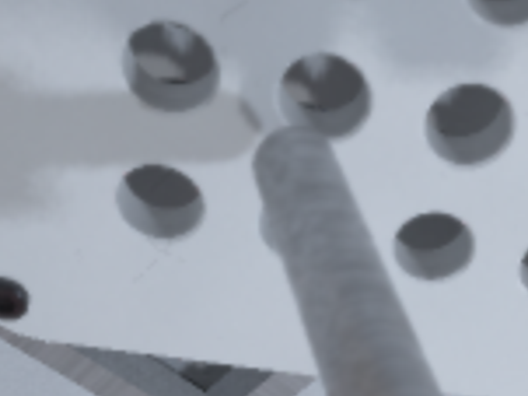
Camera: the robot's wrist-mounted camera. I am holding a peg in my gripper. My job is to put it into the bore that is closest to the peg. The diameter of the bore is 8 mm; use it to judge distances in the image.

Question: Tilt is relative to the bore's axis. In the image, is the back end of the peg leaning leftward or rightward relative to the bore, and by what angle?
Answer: Rightward, 12°
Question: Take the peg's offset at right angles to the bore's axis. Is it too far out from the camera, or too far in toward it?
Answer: Too far out from the camera, 2.2 mm.
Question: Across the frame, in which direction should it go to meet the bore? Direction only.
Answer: right
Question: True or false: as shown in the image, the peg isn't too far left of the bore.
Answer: False
